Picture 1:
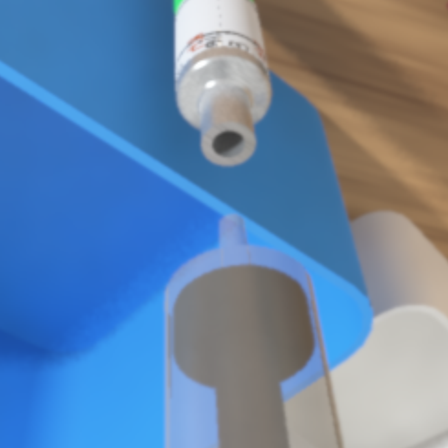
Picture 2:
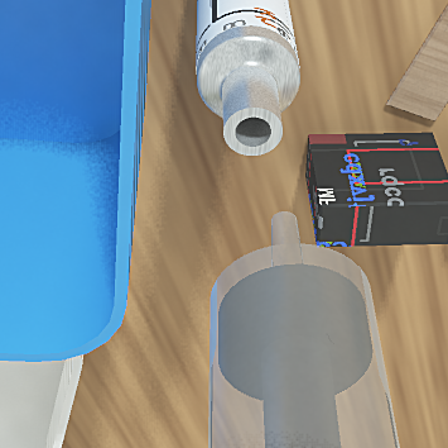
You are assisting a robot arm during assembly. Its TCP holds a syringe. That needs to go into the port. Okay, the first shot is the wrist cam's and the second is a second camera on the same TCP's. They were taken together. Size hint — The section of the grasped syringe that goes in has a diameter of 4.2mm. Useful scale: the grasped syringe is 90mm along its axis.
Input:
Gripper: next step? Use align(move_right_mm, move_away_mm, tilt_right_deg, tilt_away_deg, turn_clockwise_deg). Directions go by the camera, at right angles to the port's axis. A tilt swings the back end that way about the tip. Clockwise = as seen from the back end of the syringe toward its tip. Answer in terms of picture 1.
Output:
align(0.6, 4.1, 0, -2, 0)

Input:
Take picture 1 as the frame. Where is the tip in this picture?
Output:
[231, 222]

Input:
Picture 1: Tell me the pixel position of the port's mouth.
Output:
[228, 144]

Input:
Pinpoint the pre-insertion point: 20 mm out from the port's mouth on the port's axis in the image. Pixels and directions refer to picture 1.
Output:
[236, 223]

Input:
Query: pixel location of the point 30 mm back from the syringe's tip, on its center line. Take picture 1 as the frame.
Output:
[250, 408]

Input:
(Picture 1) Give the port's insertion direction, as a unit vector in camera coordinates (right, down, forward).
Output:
[-0.05, -0.63, 0.78]

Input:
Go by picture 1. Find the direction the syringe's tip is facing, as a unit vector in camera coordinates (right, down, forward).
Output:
[-0.06, -0.65, 0.76]

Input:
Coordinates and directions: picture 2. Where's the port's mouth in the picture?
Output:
[253, 132]

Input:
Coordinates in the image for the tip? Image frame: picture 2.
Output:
[284, 220]

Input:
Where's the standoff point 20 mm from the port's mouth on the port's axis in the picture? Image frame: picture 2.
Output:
[260, 217]

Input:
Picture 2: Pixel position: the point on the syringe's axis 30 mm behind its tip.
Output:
[300, 420]

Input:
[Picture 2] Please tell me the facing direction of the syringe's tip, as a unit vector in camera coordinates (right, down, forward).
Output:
[-0.04, -0.63, 0.77]

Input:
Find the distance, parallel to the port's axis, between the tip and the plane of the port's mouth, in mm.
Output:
24.2 mm

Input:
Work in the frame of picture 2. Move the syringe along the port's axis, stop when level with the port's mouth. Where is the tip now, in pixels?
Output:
[271, 115]

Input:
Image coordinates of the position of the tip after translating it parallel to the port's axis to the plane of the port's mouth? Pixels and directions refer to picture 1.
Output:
[223, 124]
